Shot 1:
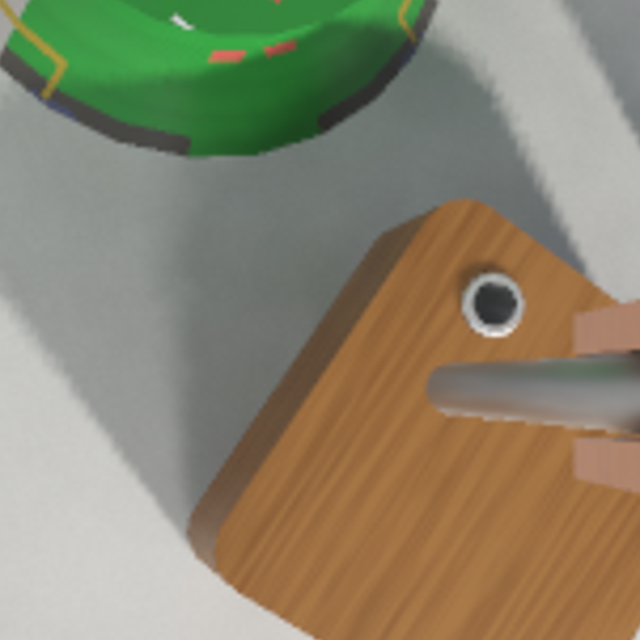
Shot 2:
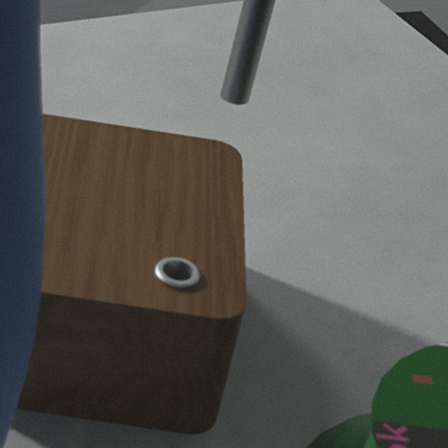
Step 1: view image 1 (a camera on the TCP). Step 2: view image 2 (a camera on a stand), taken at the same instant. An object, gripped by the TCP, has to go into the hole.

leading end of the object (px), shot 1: (451, 388)
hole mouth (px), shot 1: (494, 303)
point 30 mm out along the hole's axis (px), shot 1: (566, 288)
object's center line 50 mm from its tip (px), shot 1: (575, 392)
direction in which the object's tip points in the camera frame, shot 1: [-0.31, -0.01, 0.95]
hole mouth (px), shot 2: (178, 270)
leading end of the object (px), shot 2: (234, 97)
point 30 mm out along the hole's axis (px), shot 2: (202, 156)
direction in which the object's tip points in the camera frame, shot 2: [-0.17, 0.85, 0.50]
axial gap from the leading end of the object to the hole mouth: 33 mm
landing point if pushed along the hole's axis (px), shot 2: (207, 218)
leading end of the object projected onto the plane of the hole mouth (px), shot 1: (387, 391)
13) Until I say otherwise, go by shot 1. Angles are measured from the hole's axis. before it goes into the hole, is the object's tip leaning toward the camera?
no
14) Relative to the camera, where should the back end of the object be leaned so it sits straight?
Away from the camera
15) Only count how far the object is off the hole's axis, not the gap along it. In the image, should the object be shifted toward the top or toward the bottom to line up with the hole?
Toward the top
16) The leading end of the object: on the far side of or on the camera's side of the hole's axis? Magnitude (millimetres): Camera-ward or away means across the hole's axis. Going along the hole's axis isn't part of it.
camera's side, 18 mm
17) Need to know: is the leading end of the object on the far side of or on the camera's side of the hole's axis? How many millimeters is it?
camera's side, 18 mm
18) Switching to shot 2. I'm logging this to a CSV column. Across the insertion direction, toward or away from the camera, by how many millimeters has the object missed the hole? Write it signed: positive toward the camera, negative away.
-20
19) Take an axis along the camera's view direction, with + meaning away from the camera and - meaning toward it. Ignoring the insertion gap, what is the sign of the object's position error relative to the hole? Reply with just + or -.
+
